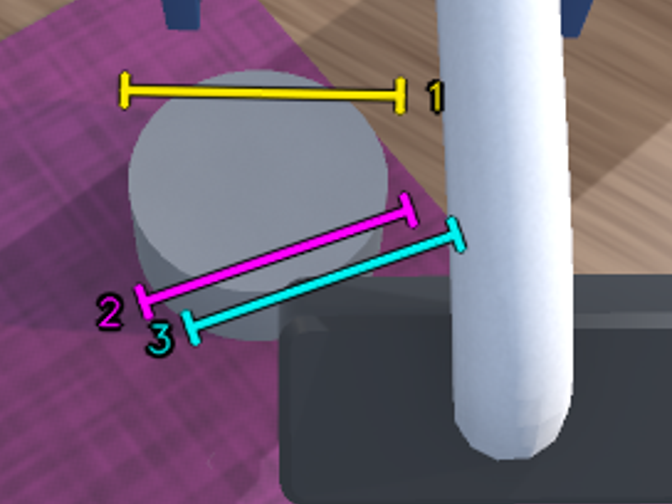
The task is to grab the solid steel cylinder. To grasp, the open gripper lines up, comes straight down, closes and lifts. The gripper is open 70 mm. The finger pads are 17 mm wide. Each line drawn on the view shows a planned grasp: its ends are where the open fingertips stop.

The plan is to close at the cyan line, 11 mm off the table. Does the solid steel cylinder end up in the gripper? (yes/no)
no
